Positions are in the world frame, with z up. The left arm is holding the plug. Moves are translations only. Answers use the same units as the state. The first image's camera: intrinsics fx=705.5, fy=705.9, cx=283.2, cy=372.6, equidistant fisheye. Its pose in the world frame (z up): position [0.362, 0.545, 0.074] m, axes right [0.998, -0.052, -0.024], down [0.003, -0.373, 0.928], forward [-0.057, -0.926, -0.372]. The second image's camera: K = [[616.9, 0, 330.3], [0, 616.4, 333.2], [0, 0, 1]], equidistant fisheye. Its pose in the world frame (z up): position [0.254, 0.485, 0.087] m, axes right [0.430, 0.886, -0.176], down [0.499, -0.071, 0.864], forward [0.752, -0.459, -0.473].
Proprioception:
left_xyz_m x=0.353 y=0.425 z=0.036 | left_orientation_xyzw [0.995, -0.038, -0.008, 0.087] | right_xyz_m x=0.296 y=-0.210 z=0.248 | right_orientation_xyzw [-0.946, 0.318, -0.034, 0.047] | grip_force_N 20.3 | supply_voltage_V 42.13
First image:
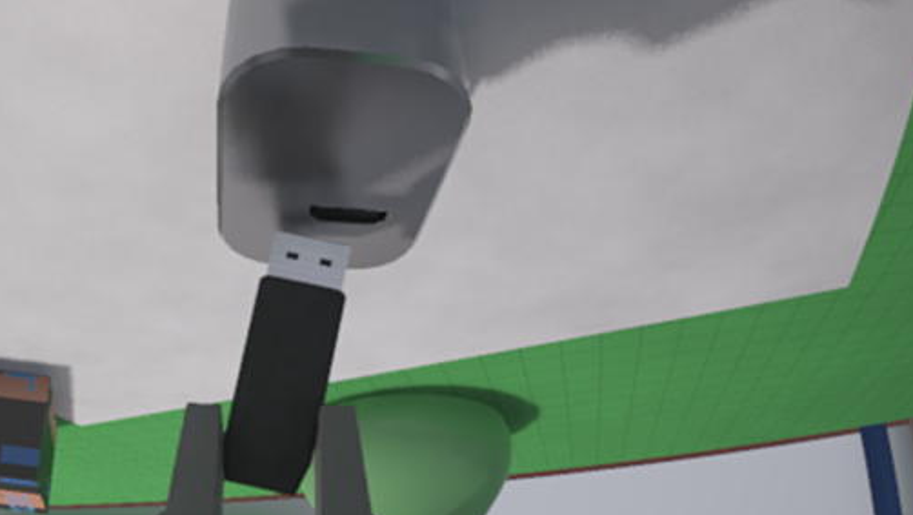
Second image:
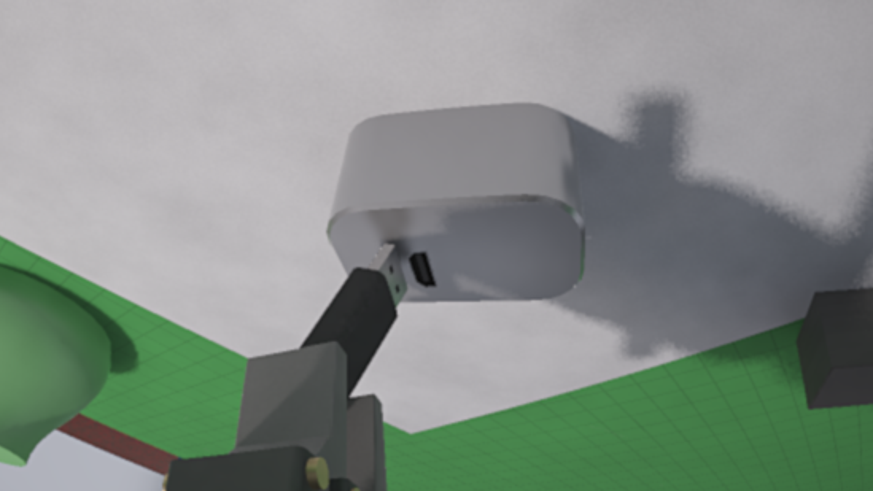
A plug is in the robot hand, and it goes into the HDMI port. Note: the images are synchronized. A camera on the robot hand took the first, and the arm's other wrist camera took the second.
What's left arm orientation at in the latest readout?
[0.995, -0.038, -0.008, 0.087]
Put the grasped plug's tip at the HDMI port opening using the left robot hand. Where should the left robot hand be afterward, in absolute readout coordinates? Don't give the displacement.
x=0.359 y=0.430 z=0.033
